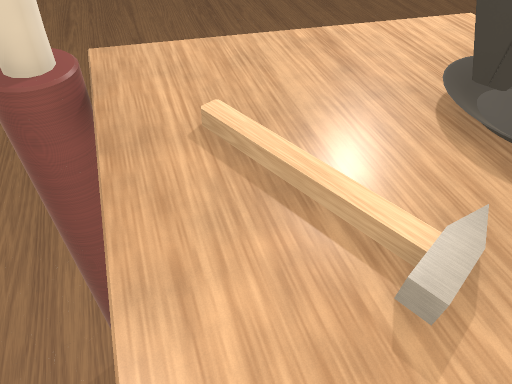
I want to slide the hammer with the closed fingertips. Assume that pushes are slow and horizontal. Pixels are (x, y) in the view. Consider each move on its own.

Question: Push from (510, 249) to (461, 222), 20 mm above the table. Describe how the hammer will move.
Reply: It slides, and turns counterclockwise by about 20° (seen from above).

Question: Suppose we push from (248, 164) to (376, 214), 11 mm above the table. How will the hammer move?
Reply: It slides, and turns clockwise by about 15° (seen from above).

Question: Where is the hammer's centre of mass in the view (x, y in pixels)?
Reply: (423, 247)

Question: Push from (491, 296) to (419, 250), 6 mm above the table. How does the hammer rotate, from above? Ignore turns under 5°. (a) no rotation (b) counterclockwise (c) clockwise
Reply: a

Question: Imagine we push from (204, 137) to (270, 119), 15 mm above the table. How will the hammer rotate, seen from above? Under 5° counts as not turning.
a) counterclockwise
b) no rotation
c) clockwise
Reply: c

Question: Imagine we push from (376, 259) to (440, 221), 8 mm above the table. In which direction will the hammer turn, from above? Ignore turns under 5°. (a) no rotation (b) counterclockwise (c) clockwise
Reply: c

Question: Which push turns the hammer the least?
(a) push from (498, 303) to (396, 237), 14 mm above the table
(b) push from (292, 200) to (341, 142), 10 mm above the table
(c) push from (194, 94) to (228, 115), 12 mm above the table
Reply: (c)

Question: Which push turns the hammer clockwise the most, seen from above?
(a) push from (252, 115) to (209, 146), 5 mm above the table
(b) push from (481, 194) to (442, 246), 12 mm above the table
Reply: (b)
